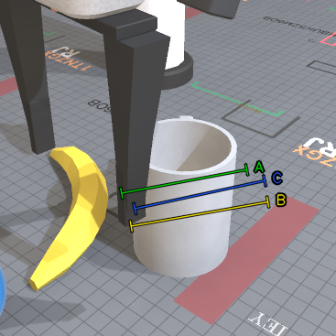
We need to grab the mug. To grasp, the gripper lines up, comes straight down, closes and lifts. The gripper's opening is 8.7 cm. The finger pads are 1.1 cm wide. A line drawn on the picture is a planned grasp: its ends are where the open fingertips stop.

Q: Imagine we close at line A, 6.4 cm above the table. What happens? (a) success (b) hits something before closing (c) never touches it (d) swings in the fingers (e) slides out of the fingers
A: a
